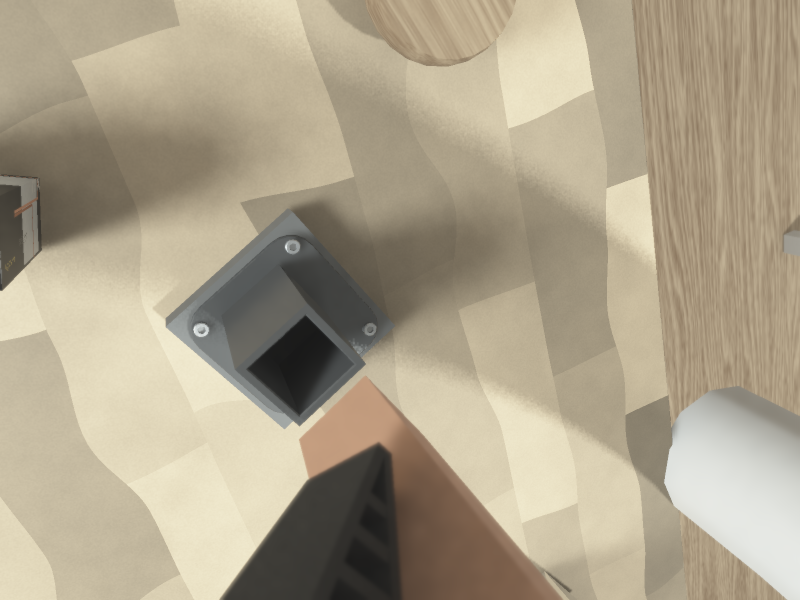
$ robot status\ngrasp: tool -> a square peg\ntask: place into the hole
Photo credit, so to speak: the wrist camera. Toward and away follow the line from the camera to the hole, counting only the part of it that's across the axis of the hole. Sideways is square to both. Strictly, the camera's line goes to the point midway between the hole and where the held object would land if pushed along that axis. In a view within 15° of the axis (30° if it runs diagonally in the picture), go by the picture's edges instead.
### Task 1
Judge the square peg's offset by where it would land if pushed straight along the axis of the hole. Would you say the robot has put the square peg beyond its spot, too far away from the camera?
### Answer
No
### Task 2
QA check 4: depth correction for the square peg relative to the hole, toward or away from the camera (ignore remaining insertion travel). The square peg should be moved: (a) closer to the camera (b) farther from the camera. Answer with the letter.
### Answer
b
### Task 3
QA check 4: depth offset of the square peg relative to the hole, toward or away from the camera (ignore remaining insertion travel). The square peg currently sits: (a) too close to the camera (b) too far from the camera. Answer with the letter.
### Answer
a
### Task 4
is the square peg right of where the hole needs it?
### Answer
yes
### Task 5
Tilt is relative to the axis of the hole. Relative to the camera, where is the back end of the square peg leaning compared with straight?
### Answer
Toward the camera
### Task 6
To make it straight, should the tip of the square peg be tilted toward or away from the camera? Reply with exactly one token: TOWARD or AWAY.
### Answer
TOWARD
